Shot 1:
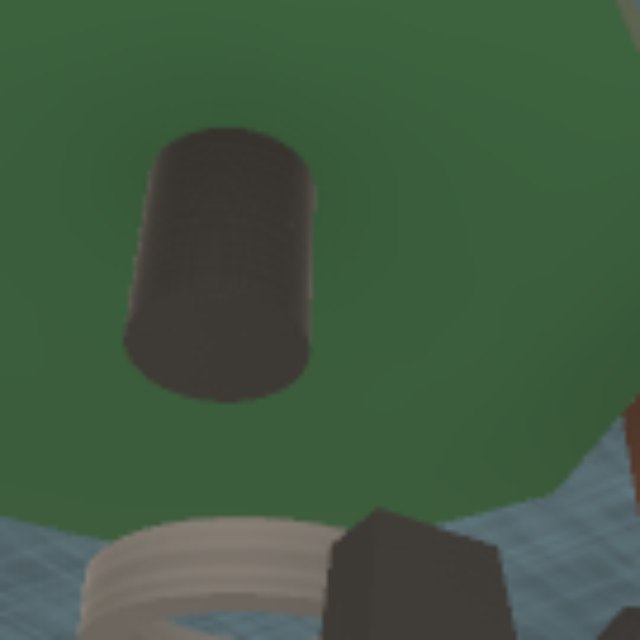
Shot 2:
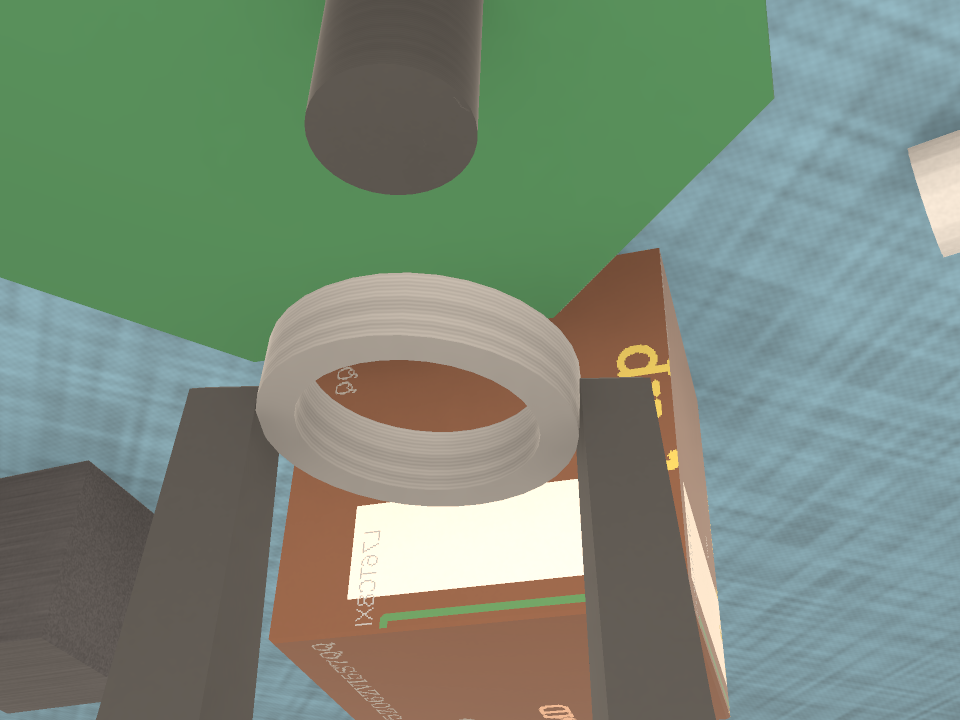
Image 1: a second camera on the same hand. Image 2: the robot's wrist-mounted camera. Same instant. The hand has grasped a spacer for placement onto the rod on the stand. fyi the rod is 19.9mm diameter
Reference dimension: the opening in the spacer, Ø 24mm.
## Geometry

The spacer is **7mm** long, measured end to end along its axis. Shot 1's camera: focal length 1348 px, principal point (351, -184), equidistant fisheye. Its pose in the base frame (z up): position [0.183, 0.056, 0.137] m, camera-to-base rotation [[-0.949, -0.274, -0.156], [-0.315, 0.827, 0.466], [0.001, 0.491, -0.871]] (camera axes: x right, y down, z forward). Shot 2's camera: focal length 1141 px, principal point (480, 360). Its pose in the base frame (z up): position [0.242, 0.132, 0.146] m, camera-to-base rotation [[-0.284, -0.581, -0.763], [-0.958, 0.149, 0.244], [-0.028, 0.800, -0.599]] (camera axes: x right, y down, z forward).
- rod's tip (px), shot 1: (216, 349)
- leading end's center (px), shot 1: (260, 592)
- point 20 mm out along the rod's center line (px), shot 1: (203, 506)
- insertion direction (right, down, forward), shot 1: [0.00, -0.49, 0.87]
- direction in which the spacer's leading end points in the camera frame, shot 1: [0.00, -0.54, 0.84]
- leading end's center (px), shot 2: (424, 369)
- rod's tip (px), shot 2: (391, 133)
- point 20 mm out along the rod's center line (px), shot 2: (376, 263)
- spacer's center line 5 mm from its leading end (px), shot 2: (419, 411)
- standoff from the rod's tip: 30.9 mm
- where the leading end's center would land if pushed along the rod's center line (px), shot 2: (439, 157)
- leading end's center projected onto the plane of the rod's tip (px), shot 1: (273, 336)

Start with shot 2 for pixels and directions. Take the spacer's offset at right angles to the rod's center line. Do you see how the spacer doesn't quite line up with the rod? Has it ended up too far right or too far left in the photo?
It's ended up too far right.

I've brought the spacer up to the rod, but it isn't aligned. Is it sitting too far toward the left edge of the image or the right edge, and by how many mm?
The right edge, 5.8 mm

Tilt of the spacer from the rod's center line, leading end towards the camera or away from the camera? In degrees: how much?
towards, 2 degrees

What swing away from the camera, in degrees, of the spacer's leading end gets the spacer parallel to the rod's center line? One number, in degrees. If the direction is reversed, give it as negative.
2

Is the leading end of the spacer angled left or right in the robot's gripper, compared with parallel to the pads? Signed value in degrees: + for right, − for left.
4

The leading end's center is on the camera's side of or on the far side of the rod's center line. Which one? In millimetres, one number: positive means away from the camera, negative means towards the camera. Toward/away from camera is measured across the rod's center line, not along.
3.0

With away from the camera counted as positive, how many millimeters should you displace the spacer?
-3.0 mm

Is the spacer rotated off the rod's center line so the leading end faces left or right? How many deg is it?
right, 2 degrees

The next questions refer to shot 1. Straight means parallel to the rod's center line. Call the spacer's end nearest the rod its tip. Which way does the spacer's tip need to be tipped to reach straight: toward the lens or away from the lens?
Away from the lens, by 3°.

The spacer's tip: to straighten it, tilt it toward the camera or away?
Away, by 3°.
